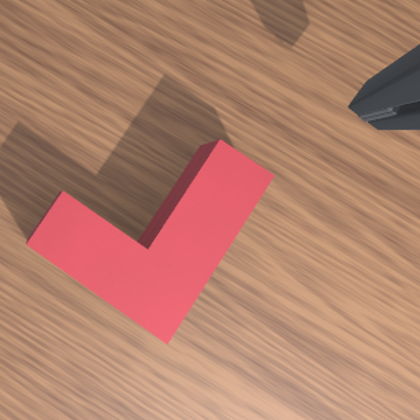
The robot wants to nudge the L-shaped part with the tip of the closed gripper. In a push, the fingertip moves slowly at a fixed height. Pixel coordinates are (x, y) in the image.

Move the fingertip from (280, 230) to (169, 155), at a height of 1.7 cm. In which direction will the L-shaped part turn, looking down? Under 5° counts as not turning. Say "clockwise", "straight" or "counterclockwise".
counterclockwise
